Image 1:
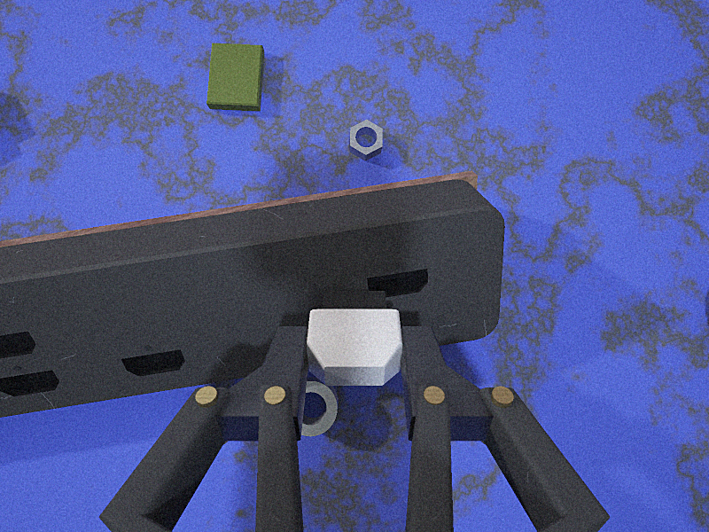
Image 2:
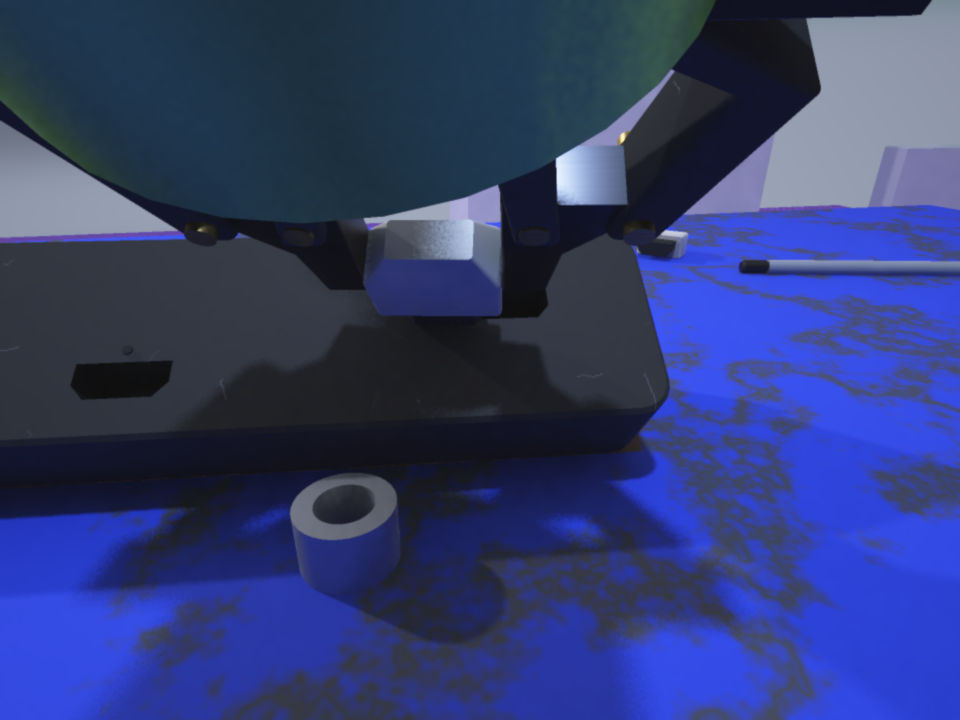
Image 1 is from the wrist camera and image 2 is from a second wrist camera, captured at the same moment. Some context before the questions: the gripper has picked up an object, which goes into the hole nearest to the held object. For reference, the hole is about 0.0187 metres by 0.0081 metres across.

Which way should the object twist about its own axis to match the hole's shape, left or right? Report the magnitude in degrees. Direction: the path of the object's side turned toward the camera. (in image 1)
left, 6 deg
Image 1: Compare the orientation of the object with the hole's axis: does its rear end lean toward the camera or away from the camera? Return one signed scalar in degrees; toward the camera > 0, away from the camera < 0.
-7
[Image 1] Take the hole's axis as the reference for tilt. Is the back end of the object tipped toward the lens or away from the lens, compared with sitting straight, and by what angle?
Away from the lens, 7°
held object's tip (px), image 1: (354, 299)
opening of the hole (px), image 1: (398, 284)
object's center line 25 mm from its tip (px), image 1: (354, 365)
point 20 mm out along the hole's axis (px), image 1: (412, 323)
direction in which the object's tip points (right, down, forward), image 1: [0.00, -0.62, 0.78]
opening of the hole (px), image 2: (507, 303)
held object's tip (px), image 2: (446, 309)
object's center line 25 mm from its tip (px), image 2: (431, 250)
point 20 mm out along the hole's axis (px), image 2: (518, 245)
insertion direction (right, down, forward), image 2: [-0.06, 0.47, 0.88]
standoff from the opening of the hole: 1.4 mm
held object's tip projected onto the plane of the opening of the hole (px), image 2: (445, 312)
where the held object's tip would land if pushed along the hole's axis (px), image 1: (354, 297)
